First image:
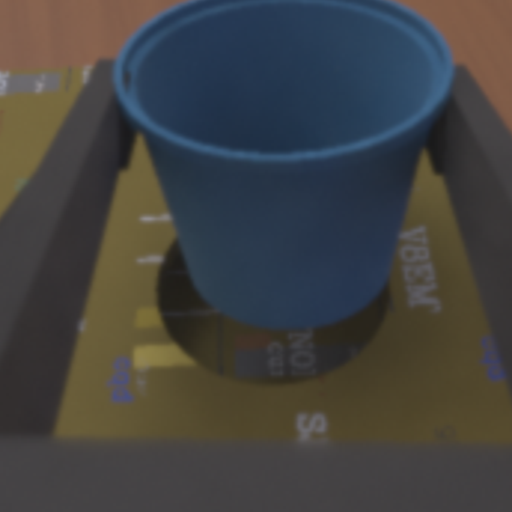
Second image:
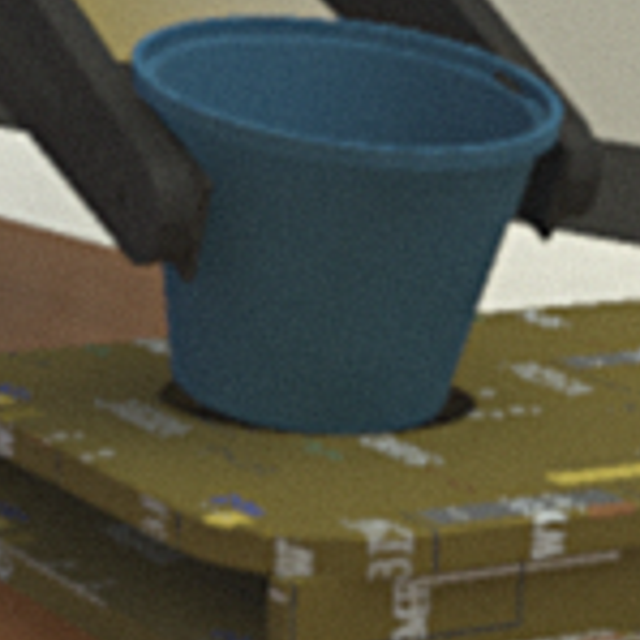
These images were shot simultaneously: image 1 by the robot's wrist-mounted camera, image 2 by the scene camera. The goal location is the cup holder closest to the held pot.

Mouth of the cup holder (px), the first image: (272, 281)
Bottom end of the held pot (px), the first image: (289, 256)
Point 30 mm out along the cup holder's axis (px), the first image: (265, 135)
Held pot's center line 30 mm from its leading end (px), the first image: (283, 82)
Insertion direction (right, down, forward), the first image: [0.04, 0.79, 0.61]
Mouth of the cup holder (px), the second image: (318, 397)
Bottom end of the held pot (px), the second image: (308, 379)
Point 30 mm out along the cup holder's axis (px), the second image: (329, 121)
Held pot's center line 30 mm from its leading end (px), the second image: (344, 112)
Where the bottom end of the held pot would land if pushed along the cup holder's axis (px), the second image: (307, 404)
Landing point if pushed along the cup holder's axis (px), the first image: (290, 268)

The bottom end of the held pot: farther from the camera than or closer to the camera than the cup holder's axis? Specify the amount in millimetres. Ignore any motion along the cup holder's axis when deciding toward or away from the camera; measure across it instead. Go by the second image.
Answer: Closer, 3 mm

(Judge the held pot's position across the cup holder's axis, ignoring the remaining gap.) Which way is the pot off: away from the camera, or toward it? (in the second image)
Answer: toward

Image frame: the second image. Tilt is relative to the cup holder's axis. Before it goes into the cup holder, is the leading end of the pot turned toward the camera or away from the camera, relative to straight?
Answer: away

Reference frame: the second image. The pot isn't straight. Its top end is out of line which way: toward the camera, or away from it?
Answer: toward

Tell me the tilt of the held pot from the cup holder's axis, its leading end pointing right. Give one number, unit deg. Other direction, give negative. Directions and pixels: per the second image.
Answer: -5.1

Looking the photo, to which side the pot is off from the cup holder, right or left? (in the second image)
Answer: Left
